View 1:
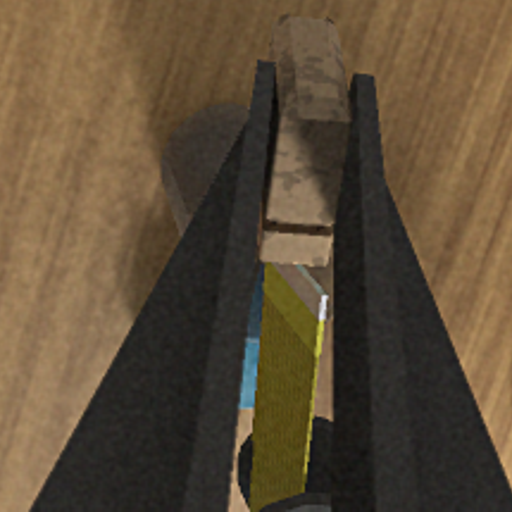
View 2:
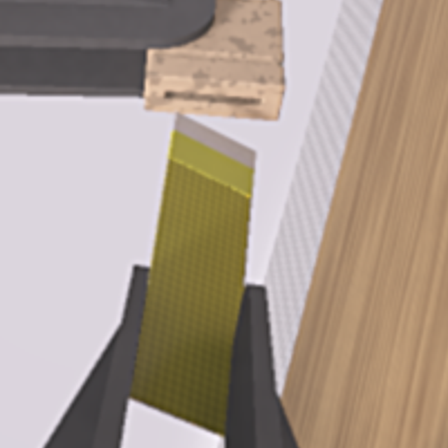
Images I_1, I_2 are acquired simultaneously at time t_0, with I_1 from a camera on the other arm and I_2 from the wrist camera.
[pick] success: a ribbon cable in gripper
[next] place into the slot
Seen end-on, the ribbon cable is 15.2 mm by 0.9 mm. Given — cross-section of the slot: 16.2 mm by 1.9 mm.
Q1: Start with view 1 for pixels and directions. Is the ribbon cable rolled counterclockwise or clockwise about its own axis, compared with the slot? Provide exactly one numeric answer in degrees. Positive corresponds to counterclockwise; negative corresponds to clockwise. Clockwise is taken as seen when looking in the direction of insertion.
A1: -26
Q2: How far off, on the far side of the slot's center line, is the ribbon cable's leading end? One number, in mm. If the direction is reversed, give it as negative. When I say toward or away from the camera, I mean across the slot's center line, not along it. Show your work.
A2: View 1: tip at [296, 262], slot at [288, 207]
View 2: tip at [215, 133], slot at [213, 99]
Let g be the gap along the axis, d the offset away from view 1's camera, and s the offset to the right in view 1
s ≈ 2.3 mm
In view 1 it looks 7.2 mm out along the axis: 0.79 g - 0.61 d + 0.01 s = 7.2
In view 2 it looks 0.4 mm across the axis (right is positive): 1.0 d - 0.06 s = 0.4
Solving: g = 9.5 mm, d = 0.5 mm
Answer: 0.5
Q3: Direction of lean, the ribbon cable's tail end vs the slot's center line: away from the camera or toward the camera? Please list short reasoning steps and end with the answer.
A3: Tip at [296, 262]
30 mm back along its center line: [279, 431]
If it were straight, that would be at [270, 418]
The difference has a component of 11.2 px toward the camera
At about 5.36 px/mm, that's 11.2 / 5.36 = 2.1 mm
Its tail end leans asin(2.1 / 30) = 4° that way, so its tip points away from the camera
Answer: Toward
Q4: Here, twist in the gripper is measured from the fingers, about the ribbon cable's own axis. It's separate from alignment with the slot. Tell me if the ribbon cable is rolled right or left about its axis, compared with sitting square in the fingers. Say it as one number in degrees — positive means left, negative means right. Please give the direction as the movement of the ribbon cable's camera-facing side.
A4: -24
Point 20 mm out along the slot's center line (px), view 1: [270, 319]
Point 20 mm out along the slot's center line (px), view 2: [211, 192]
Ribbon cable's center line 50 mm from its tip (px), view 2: [182, 409]
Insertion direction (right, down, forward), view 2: [0.06, -0.75, 0.66]
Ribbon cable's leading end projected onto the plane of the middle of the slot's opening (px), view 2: [216, 90]
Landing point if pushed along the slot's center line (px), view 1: [305, 207]
